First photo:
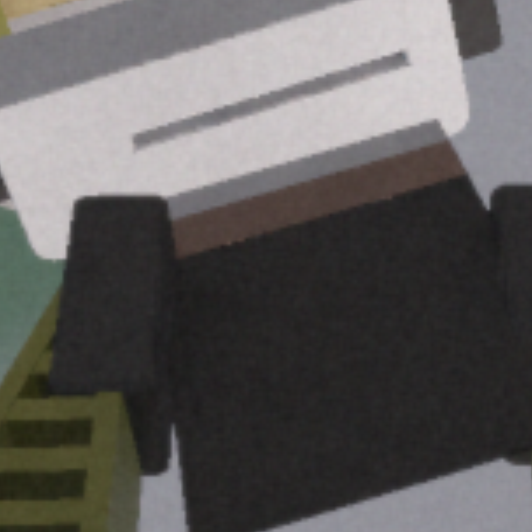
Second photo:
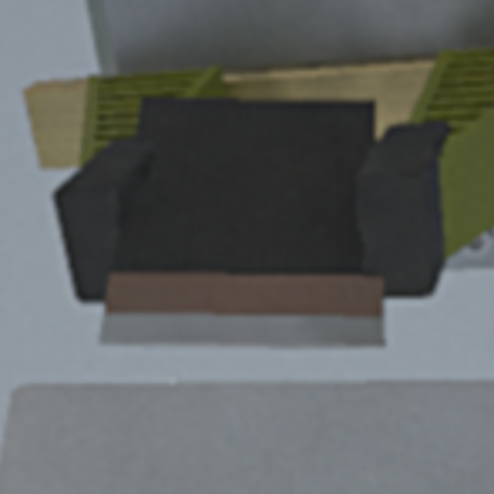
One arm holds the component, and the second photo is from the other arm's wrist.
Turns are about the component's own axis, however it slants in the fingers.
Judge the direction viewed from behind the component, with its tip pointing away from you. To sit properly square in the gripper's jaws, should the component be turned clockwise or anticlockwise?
Clockwise
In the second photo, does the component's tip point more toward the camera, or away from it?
Toward
